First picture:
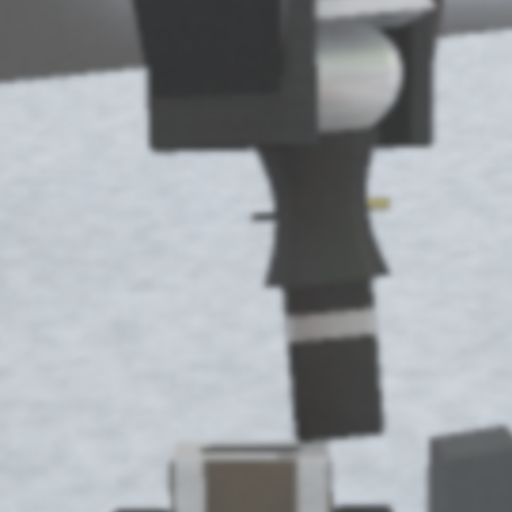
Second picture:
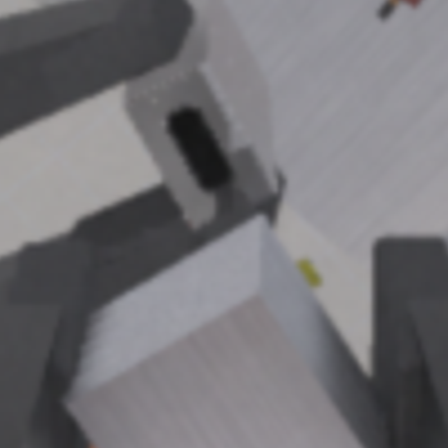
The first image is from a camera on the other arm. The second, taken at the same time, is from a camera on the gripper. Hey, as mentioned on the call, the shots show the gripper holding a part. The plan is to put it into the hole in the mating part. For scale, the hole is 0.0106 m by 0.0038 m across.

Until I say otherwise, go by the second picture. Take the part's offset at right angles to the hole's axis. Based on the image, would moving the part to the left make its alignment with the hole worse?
No
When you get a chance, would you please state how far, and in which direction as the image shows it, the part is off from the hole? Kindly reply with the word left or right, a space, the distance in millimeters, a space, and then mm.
right 5.4 mm
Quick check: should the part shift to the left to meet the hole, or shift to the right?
It should shift to the left.
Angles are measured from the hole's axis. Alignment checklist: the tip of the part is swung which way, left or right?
right
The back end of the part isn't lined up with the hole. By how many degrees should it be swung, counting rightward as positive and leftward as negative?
+2°
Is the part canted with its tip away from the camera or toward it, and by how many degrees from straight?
Tip away from the camera, 4°
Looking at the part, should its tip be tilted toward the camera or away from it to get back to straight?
toward
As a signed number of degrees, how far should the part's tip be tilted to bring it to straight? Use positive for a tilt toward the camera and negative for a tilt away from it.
+4°
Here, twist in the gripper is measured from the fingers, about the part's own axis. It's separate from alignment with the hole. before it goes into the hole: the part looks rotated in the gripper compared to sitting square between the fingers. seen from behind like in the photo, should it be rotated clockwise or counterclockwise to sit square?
clockwise
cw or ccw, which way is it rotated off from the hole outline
ccw
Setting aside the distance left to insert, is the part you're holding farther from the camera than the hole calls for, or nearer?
Farther
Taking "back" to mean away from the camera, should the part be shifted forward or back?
forward
